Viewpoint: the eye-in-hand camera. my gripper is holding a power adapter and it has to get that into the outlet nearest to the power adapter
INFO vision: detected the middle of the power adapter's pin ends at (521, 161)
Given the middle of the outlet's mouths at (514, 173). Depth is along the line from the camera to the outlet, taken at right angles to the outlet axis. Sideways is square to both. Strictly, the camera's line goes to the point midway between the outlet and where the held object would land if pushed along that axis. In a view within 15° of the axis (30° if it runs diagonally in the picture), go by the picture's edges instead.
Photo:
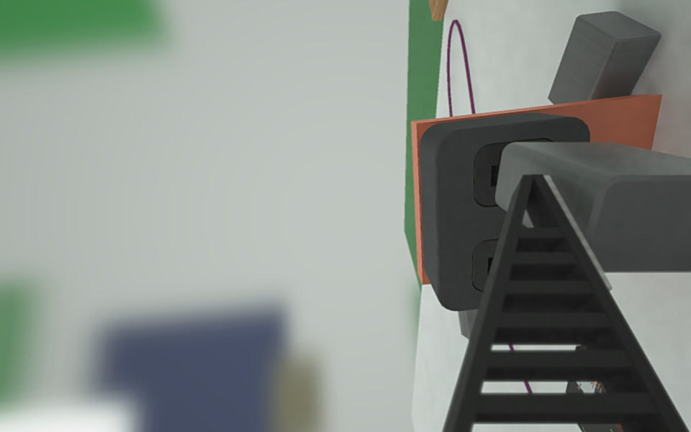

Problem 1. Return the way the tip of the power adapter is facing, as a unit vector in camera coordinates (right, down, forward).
[0.00, -0.35, 0.94]
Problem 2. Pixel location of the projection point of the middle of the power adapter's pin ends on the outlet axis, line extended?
(520, 176)
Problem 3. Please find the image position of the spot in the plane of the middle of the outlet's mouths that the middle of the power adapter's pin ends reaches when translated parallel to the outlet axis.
(515, 159)
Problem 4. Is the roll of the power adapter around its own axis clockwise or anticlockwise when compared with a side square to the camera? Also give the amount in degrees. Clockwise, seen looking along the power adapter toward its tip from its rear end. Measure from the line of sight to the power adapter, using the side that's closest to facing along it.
Anticlockwise, 21°
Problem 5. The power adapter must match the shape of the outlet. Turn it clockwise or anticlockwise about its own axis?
Anticlockwise
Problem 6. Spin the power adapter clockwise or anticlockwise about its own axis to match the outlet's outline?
Anticlockwise
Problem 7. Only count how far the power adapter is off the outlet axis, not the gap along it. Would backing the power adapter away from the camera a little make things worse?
No
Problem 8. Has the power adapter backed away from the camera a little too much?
No
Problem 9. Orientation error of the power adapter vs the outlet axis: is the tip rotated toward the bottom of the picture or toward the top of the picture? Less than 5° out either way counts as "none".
none
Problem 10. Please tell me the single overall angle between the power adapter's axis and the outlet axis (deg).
1°
